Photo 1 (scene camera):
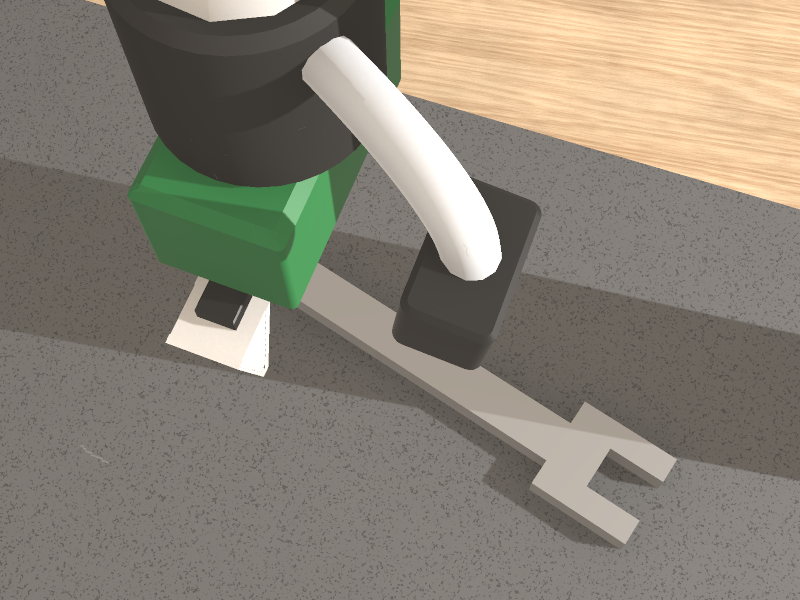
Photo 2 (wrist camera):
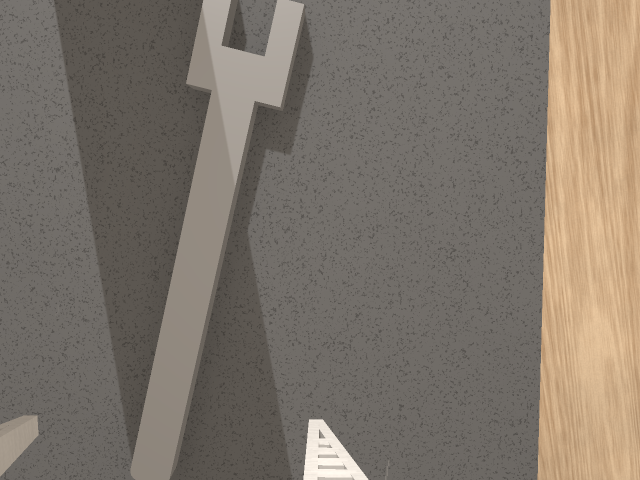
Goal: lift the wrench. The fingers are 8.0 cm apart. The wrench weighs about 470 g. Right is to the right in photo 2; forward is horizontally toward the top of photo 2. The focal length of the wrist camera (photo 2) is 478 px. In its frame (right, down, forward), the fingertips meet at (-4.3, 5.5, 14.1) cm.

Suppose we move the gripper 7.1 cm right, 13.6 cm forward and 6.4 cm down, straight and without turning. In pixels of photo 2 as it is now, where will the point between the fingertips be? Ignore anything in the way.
(392, 17)

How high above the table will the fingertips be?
3.2 cm

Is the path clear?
Yes.
